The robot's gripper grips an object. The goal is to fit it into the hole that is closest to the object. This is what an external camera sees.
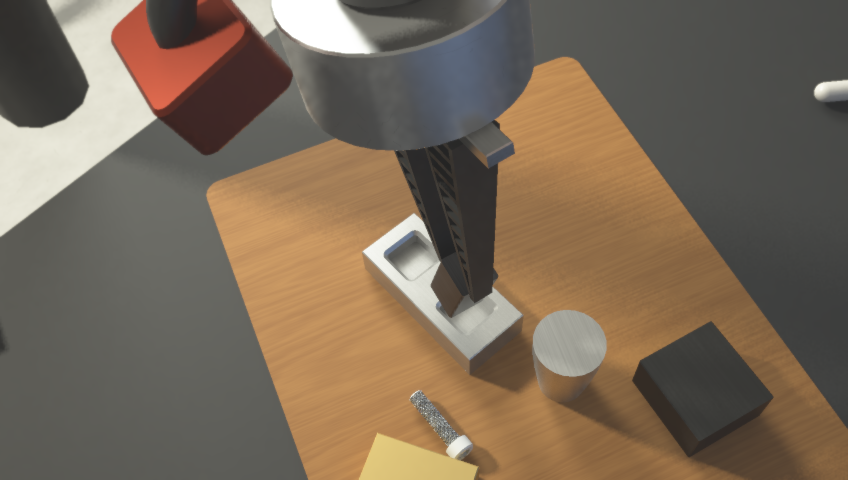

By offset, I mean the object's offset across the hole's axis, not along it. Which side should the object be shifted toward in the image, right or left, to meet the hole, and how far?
Right, 4.9 mm

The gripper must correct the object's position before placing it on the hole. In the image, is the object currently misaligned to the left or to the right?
To the left

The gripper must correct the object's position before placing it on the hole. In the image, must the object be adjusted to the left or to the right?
To the right

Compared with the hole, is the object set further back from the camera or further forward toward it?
Further forward

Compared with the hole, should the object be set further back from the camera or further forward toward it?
Further back

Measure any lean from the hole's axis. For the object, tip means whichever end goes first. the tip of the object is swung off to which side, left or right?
left

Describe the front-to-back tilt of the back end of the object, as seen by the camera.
Leaning toward the camera

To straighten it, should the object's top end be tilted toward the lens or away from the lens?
Away from the lens, 11.3 degrees.

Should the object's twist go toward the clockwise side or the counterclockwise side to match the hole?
counterclockwise

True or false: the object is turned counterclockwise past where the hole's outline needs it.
False

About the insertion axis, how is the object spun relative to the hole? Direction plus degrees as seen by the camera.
CW 9.7°
